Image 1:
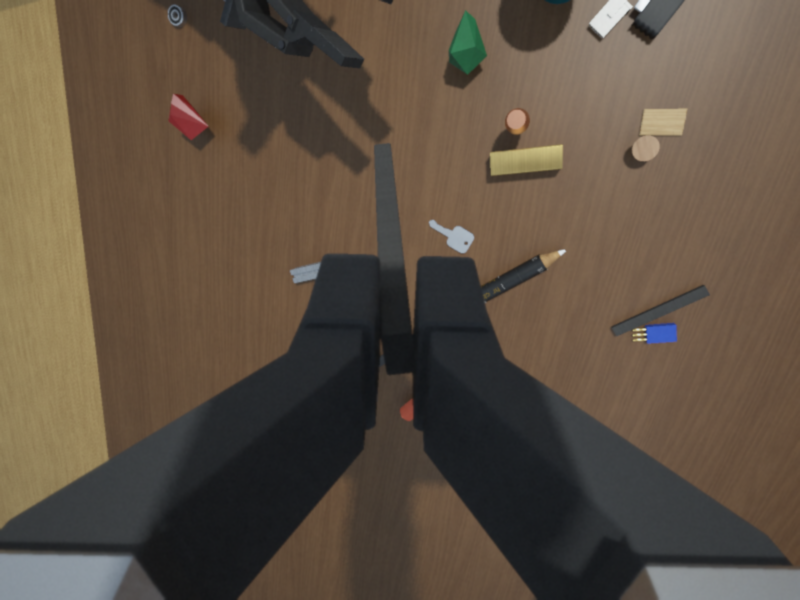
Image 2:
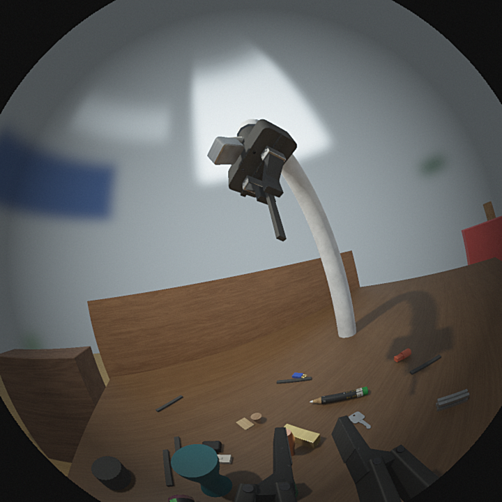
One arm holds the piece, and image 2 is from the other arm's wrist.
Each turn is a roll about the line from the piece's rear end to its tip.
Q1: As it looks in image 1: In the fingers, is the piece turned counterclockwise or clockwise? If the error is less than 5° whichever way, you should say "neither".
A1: counterclockwise
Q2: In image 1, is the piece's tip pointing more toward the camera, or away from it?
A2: away
